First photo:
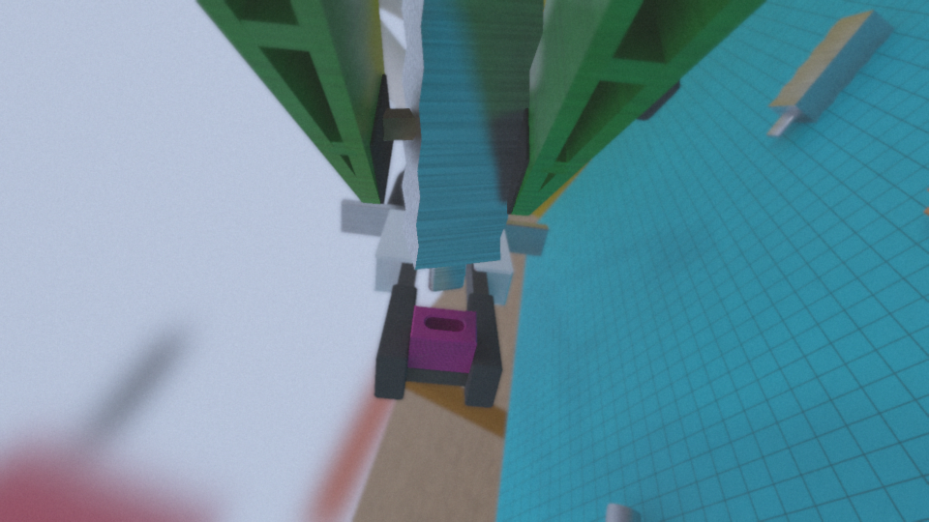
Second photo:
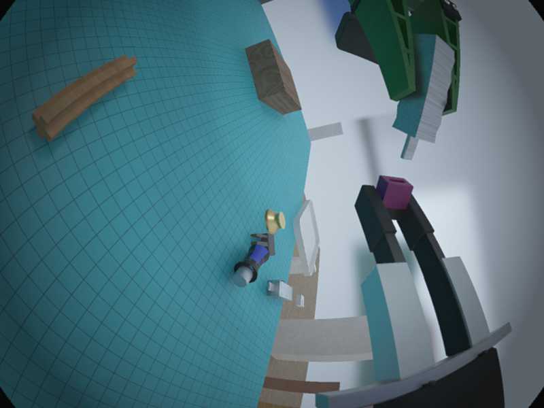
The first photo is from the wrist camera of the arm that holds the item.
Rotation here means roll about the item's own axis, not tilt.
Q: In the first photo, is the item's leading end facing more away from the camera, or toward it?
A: away
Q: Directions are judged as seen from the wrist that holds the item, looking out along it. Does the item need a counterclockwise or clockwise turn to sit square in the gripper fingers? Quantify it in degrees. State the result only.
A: clockwise, 17°
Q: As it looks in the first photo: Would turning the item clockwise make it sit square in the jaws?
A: yes
